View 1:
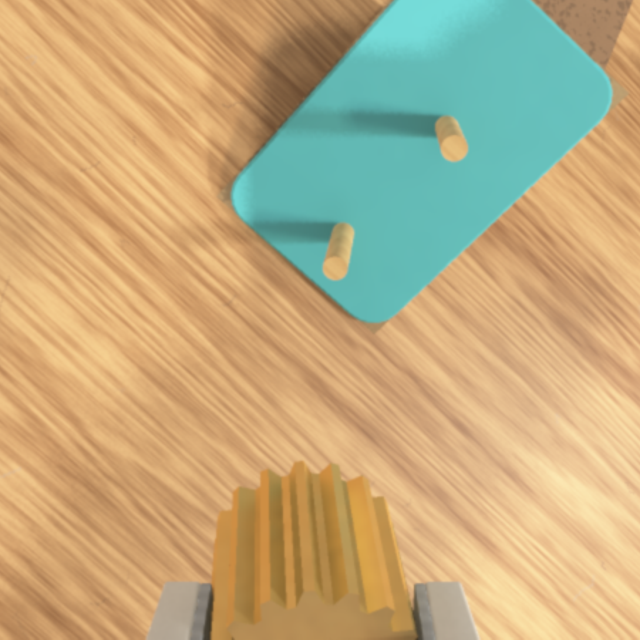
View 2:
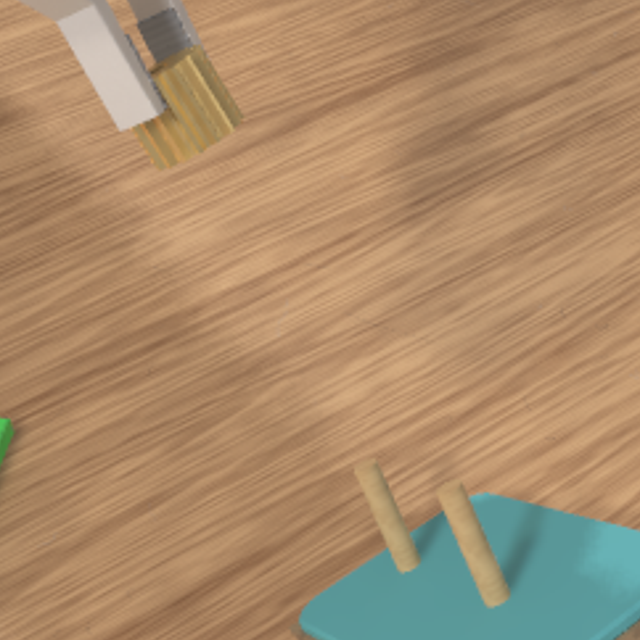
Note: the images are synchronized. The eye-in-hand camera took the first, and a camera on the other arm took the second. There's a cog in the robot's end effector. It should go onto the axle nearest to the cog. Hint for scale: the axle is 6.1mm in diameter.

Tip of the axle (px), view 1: (335, 268)
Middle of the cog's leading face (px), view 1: (304, 533)
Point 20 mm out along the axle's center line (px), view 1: (327, 301)
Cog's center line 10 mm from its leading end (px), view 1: (309, 597)
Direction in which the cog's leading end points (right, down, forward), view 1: [-0.07, -0.35, 0.94]
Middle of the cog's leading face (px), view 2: (200, 142)
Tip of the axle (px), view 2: (365, 465)
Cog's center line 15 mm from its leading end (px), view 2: (166, 88)
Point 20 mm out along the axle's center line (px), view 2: (332, 392)
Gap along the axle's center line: 88.1 mm
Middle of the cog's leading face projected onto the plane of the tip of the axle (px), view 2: (348, 474)
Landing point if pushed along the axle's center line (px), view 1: (347, 281)
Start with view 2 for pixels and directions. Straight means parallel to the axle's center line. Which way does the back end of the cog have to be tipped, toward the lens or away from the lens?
Away from the lens
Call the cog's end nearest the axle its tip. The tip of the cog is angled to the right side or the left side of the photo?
It is angled to the right side.
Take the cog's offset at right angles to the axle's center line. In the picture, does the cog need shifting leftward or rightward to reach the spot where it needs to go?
It needs shifting rightward.
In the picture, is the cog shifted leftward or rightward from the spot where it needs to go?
It's shifted leftward.
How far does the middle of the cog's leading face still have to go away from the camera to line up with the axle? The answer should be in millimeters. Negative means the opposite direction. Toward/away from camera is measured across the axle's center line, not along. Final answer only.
1.2
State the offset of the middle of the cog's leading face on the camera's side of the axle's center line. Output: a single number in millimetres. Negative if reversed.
1.2
